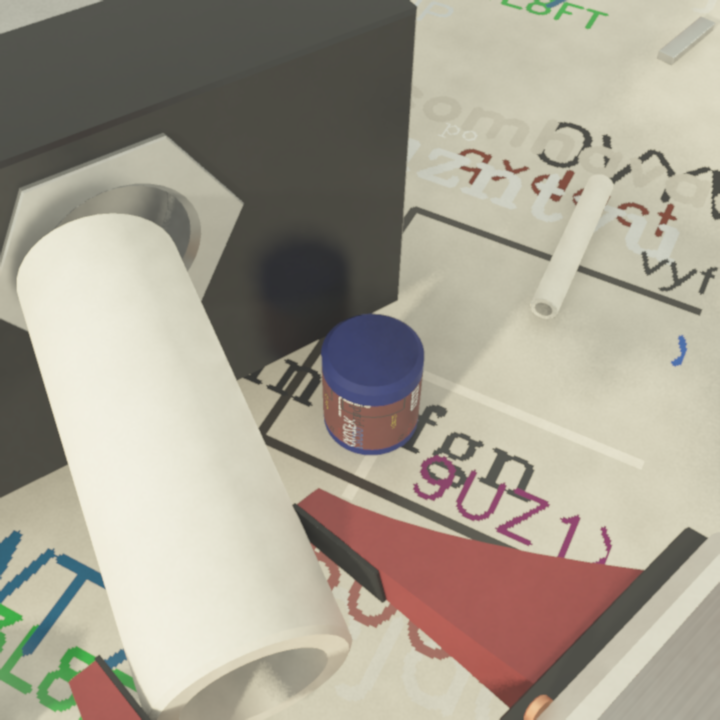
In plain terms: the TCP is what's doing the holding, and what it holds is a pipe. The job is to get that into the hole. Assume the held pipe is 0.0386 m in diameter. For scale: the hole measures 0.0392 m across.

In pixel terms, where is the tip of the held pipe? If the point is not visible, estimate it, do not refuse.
(100, 276)
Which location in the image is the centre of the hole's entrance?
(122, 256)
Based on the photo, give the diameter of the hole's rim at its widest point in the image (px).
159 px
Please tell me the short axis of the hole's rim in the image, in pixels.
111 px
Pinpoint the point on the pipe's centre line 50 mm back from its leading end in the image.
(160, 437)
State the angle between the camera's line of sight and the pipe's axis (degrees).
46°
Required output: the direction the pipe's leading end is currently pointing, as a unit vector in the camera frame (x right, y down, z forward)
[-0.41, -0.73, 0.55]
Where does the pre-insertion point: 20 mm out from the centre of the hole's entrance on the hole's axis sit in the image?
(157, 308)
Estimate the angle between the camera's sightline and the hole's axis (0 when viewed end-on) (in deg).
47°
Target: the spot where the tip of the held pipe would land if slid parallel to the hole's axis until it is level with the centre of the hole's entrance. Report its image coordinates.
(91, 262)
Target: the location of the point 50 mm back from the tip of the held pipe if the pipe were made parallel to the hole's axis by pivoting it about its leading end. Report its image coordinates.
(195, 422)
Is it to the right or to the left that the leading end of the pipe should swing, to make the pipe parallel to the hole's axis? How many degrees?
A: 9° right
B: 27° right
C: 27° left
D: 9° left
D
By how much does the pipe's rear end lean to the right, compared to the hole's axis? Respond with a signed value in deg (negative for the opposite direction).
-9
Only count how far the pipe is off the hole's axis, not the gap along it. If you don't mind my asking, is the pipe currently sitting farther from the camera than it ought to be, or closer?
closer
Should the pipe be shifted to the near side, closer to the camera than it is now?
No
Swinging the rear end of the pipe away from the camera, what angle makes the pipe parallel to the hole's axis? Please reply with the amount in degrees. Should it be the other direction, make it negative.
2
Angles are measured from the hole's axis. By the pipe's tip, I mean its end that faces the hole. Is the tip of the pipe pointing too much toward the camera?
No
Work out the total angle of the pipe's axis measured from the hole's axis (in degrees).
9°
